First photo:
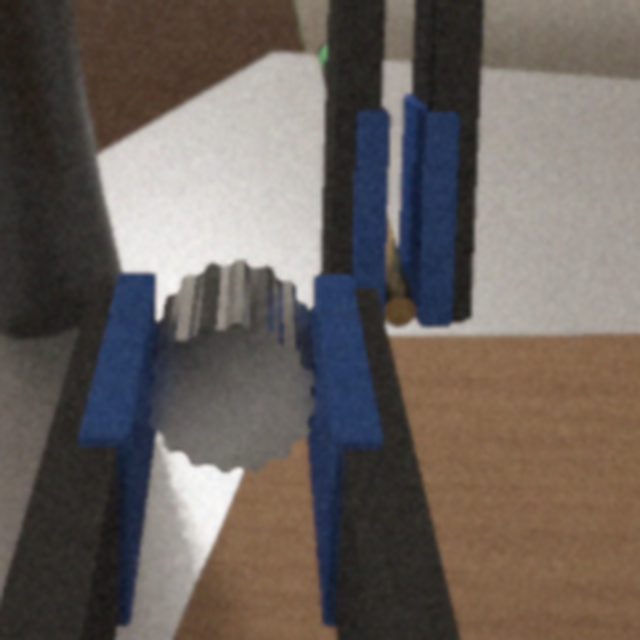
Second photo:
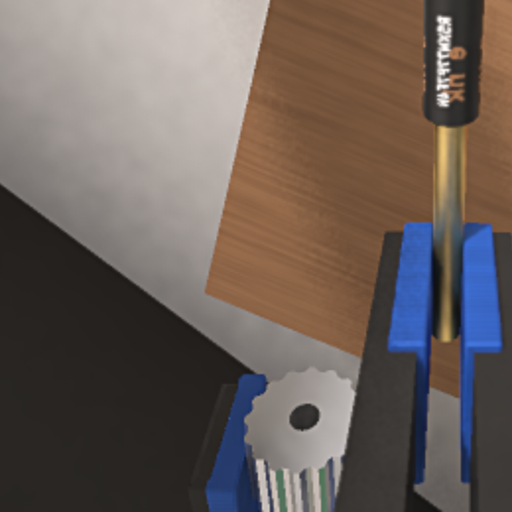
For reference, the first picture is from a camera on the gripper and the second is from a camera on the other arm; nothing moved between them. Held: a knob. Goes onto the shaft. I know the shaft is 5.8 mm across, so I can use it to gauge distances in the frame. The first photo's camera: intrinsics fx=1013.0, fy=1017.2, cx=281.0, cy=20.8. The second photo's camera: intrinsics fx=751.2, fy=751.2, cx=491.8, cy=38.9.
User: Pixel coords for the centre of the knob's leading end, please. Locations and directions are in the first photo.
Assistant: [235, 328]
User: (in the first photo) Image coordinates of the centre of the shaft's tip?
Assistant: [399, 312]
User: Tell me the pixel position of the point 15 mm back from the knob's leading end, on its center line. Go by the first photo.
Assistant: [231, 388]
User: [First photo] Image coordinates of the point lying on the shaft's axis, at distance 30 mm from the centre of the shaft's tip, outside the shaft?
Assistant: [428, 425]
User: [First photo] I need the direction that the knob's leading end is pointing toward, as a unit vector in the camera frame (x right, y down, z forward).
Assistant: [-0.01, -0.26, 0.97]
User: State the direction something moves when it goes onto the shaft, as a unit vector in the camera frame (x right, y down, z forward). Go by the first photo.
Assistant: [-0.03, -0.26, 0.97]
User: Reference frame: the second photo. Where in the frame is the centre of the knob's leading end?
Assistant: [304, 417]
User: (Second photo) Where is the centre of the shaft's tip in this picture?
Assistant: [445, 330]
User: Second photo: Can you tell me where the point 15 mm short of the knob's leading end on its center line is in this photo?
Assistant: [308, 463]
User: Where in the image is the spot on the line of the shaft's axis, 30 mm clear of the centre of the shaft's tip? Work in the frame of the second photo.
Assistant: [443, 427]
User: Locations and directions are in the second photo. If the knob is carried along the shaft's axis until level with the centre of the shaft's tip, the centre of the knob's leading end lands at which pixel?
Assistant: [298, 358]
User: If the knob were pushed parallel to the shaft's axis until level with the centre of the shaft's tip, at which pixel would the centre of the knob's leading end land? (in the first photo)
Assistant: [236, 273]
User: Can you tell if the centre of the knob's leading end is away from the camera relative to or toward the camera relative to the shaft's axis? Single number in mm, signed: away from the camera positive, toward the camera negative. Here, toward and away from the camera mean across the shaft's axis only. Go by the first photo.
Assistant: -11.1
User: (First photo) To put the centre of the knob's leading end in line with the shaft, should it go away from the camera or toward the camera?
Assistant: away
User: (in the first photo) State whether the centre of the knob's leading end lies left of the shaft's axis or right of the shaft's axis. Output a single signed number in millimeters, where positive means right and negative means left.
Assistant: -26.9
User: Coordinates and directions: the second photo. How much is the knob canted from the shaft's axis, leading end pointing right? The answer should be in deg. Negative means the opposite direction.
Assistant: 1
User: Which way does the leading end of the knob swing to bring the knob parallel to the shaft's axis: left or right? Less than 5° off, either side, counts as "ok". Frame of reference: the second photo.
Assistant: ok
